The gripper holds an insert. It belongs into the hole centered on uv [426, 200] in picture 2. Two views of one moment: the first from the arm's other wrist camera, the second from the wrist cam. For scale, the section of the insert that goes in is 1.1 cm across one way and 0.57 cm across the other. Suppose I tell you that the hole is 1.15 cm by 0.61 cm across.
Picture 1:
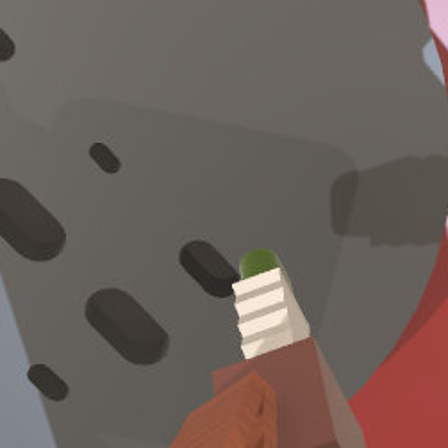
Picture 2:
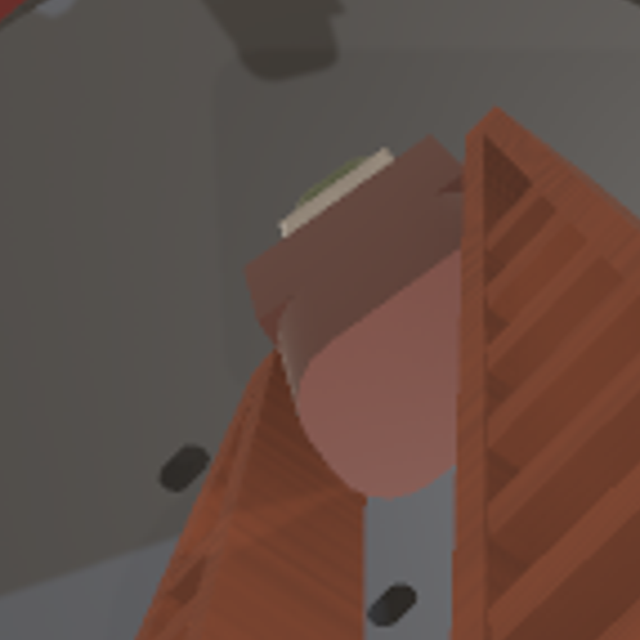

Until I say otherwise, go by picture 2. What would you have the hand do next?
Tilt the insert's tail end 11 deg to the left and 13 deg away from the viewer, pivoting on its tip. Turn it 18 deg anticlockwise, as seen from its tail end. Move the insert 9.6 mm to the right and 6.5 mm away from the viewer. Then guide it straight in.
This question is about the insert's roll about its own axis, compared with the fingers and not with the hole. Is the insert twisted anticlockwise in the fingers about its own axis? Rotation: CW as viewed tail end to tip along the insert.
No
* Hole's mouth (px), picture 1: (209, 269)
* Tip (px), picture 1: (265, 273)
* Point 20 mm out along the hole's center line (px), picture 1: (200, 347)
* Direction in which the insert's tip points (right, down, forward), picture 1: [-0.16, -0.55, 0.82]
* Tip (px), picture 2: (341, 195)
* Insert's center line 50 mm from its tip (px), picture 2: (441, 367)
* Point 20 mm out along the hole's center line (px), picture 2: (426, 288)
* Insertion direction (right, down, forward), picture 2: [0.01, -0.32, 0.95]
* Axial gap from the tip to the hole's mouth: 12.9 mm
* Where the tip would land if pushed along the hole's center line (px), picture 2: (348, 145)
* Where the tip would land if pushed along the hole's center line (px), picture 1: (266, 227)
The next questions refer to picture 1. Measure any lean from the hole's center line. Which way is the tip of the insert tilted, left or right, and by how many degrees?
Left, 10 degrees
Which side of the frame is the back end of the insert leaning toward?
Right
